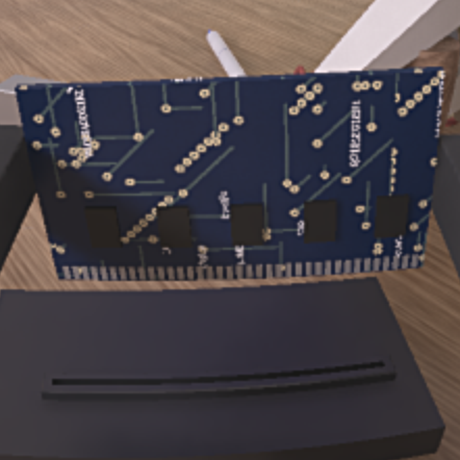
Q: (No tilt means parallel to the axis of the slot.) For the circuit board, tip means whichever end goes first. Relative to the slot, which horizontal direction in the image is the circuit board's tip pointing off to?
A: Right
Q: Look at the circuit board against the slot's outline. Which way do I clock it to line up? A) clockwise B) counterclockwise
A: B
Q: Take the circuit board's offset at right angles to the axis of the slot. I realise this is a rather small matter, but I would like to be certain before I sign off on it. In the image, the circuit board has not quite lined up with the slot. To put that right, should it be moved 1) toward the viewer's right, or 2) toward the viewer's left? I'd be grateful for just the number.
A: 2
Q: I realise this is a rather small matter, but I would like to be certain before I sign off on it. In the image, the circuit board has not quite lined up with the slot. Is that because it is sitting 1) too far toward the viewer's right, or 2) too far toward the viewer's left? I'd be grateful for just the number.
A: 1
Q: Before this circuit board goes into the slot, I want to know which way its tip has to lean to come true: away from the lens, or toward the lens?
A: Toward the lens
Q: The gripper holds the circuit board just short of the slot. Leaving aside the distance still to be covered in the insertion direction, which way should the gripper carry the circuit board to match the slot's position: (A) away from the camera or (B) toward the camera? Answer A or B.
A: B
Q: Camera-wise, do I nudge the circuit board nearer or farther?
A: nearer
